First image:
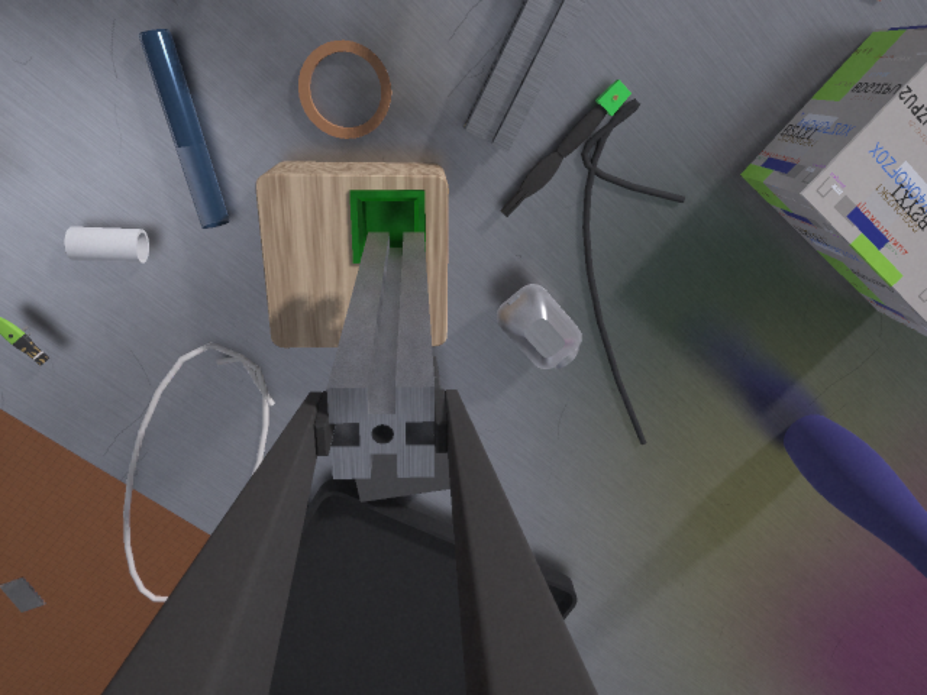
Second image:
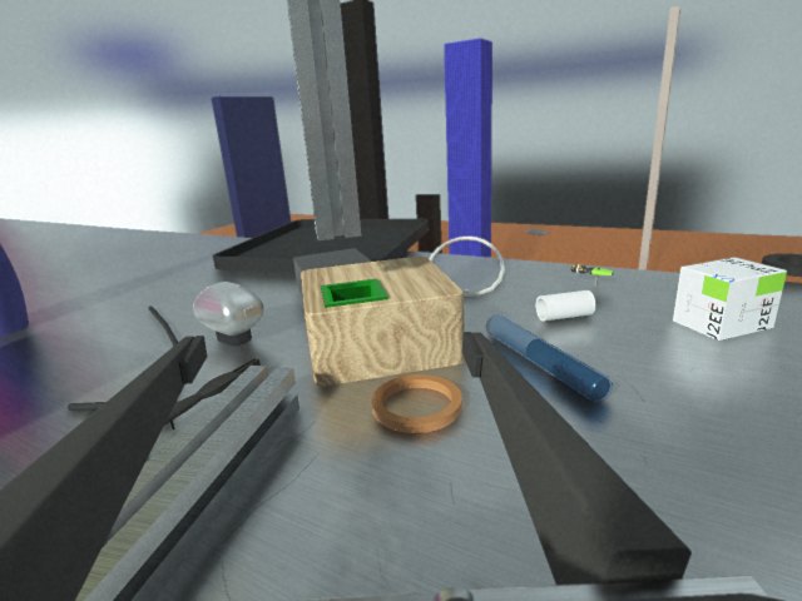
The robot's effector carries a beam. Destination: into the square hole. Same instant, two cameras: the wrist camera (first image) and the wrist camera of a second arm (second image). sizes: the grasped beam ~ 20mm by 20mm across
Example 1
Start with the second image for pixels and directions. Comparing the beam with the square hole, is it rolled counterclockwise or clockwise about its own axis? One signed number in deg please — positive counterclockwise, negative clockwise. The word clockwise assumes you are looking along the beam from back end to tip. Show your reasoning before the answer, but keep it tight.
Across its tip, its midline runs from (316, 236) to (358, 231)
Matched to the square hole, that would run from (316, 236) to (358, 231)
So it's rolled about 0°
Final answer: 0
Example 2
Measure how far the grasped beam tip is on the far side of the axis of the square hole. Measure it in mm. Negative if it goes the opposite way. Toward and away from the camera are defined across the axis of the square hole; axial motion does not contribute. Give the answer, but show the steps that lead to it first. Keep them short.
The second image: tip at (337, 233), square hole at (352, 290)
The first image: tip at (396, 259), square hole at (388, 227)
Let g be the gap along the axis, d the offset away from the second image's camera, and s the offset to the right in the second image
s ≈ -4.3 mm
In the second image it looks 27.7 mm out along the axis: 0.95 g + 0.32 d = 27.7
In the first image it looks 10.7 mm out along the axis: 0.22 g + 0.97 d + 0.09 s = 10.7
Solving: g = 27.4 mm, d = 5.2 mm
Final answer: 5.2
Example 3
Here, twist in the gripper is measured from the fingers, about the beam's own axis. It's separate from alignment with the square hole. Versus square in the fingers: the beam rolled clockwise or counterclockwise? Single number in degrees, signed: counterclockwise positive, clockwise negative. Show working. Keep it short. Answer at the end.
Across its tip, its midline runs from (316, 236) to (358, 231)
Square in the fingers, that would run from (316, 236) to (358, 231)
So it's rolled about 0°
Final answer: 0
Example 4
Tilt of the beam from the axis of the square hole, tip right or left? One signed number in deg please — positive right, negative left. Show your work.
Tip at (337, 233)
50 mm back along its center line: (325, 122)
If it were straight, that would be at (325, 122)
The difference has a component of 0.0 px right
At about 2.28 px/mm, that's 0.0 / 2.28 = 0.0 mm
Its back end leans asin(0.0 / 50) = 0° that way
Final answer: 0
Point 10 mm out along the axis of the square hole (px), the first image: (387, 233)
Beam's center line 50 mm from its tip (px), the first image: (393, 304)
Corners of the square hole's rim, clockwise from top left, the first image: (361, 201), (413, 202), (414, 252), (363, 252)
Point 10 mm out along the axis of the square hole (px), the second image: (350, 271)
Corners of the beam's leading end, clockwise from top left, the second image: (315, 232), (355, 227), (361, 236), (317, 240)
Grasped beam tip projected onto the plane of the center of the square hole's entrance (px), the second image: (343, 288)
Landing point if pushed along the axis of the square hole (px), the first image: (398, 240)
